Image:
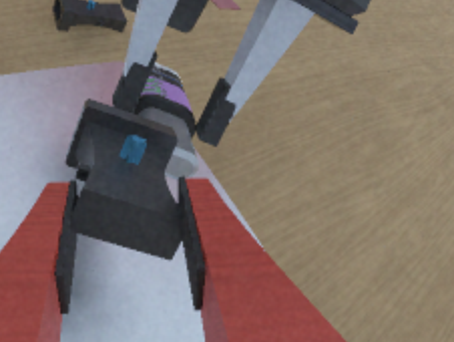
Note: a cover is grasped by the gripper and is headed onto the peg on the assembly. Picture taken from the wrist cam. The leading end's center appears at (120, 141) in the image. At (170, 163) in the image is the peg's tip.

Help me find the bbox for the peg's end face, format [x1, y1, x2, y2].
[146, 149, 193, 177]
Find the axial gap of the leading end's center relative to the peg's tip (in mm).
3.2
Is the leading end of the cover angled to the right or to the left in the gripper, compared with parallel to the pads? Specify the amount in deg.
2° left
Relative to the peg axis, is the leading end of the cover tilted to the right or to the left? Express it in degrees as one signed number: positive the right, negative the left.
-2
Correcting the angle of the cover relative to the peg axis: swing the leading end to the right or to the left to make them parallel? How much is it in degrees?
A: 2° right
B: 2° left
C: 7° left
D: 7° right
A
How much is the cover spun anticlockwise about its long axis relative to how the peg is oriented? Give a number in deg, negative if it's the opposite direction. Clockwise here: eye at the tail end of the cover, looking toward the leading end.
2
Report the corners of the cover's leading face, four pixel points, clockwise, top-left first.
(86, 97), (175, 128), (151, 182), (65, 154)
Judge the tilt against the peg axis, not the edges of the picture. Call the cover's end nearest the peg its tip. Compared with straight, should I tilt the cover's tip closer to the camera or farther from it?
Closer to the camera.
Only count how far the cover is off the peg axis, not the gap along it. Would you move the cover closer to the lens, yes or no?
No
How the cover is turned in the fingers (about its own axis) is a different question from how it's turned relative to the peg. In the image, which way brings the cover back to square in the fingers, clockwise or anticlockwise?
anticlockwise
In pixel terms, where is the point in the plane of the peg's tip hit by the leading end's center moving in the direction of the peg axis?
(120, 137)
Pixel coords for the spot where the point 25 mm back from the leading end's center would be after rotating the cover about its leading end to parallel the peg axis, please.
(120, 179)
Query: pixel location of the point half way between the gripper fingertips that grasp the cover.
(127, 196)
